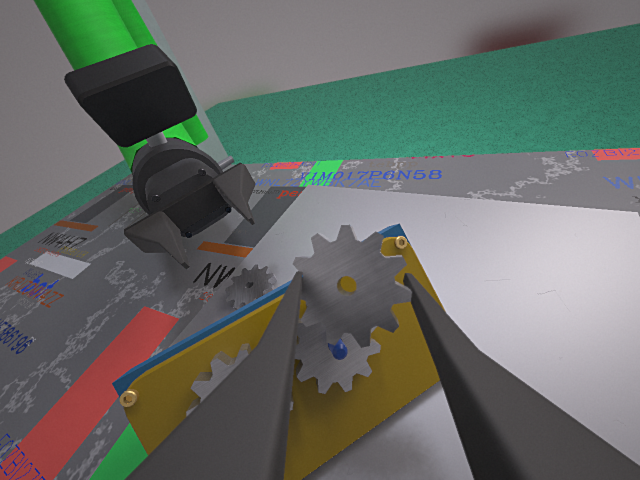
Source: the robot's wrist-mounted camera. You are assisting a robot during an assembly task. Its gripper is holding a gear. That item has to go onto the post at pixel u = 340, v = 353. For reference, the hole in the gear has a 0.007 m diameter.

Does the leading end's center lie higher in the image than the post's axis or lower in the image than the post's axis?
higher
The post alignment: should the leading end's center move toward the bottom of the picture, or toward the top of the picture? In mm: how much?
29.5 mm down
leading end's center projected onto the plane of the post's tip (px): [343, 280]
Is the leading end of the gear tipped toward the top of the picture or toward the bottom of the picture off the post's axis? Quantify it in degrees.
2° up
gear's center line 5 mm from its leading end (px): [347, 284]
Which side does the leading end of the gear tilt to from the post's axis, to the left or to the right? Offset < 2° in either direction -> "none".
right
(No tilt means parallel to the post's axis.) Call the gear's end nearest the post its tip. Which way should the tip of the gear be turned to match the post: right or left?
Left
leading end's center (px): [349, 282]
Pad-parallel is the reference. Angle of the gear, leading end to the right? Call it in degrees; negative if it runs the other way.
15
